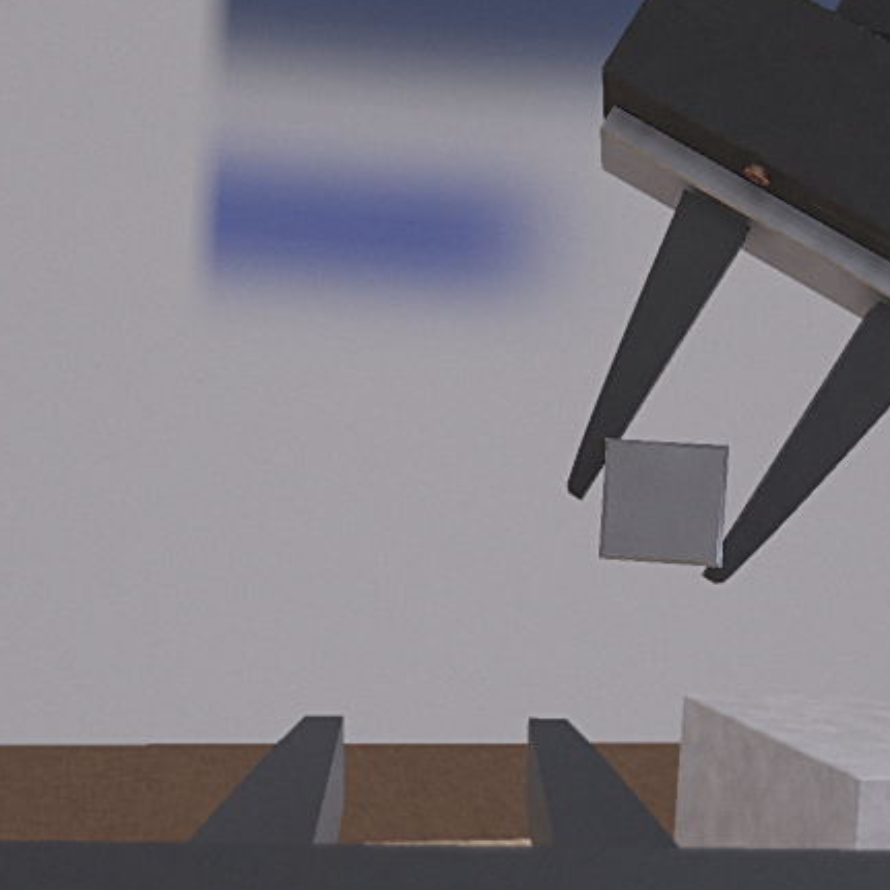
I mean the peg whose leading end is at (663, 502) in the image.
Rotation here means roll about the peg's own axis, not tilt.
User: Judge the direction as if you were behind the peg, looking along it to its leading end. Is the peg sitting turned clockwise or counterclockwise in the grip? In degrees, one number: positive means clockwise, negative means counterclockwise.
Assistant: 28
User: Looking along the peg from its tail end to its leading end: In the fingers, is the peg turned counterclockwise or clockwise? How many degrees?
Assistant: Clockwise, 28 degrees
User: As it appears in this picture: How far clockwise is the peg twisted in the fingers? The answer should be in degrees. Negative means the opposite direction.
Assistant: -28
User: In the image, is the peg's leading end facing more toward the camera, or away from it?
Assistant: Toward
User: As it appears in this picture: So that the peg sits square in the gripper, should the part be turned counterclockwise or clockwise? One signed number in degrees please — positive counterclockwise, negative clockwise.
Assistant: -28
